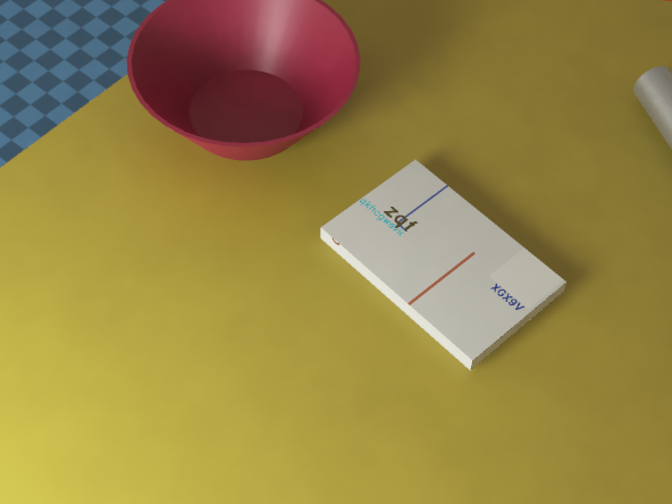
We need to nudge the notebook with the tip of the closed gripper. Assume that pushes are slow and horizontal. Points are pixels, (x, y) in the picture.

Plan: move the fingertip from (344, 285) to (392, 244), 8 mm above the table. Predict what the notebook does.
It slides, and turns clockwise by about 20° (seen from above).
